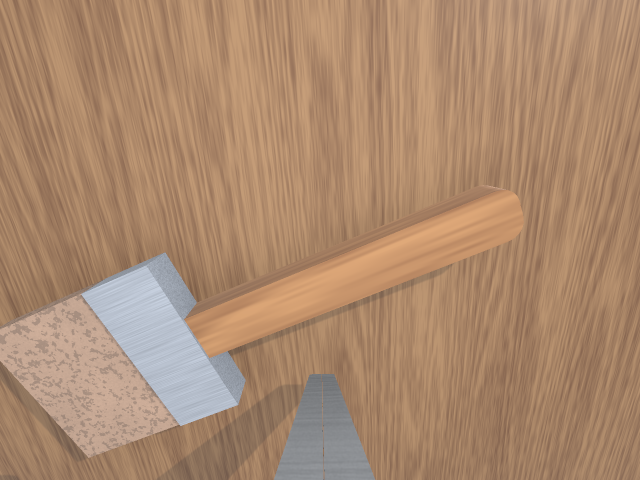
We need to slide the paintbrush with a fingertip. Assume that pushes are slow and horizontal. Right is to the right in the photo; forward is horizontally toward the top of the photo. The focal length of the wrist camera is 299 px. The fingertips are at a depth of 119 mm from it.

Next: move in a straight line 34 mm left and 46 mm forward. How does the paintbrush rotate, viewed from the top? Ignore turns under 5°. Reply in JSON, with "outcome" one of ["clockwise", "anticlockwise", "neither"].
{"outcome": "anticlockwise"}

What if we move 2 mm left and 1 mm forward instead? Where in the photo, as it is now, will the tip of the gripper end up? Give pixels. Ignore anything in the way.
[317, 379]

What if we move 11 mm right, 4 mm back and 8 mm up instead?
[350, 404]

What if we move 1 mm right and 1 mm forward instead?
[323, 379]
